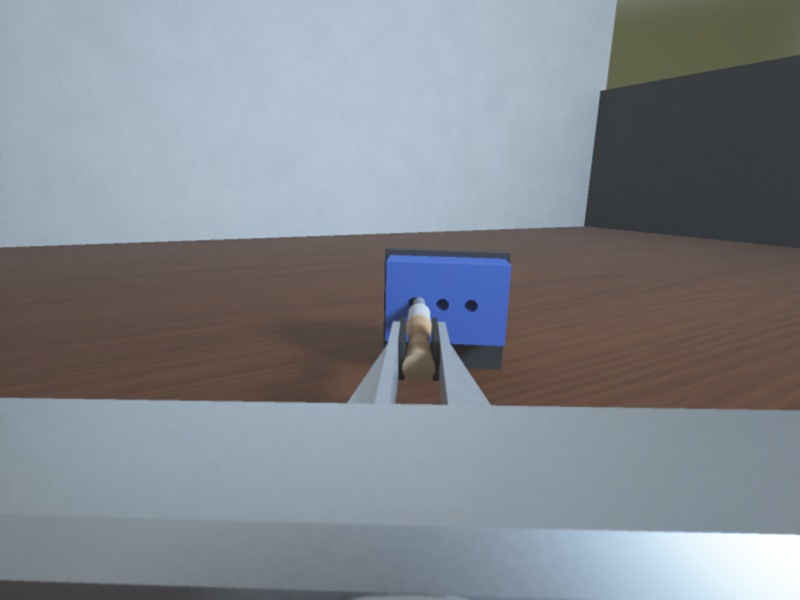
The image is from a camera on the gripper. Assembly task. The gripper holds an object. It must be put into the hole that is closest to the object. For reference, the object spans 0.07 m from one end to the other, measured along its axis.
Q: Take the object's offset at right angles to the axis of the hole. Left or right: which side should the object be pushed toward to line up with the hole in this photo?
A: left

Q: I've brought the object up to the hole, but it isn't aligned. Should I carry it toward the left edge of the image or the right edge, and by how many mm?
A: The left edge, 2.3 mm

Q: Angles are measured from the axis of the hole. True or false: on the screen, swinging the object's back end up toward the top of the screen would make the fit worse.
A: False

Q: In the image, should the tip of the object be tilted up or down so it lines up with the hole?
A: down

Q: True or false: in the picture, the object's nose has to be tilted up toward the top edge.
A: False

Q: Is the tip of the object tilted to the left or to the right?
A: The tip is tilted to the left.

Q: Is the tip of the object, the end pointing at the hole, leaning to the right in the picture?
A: No

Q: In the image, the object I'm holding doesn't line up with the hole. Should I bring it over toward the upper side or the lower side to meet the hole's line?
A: lower
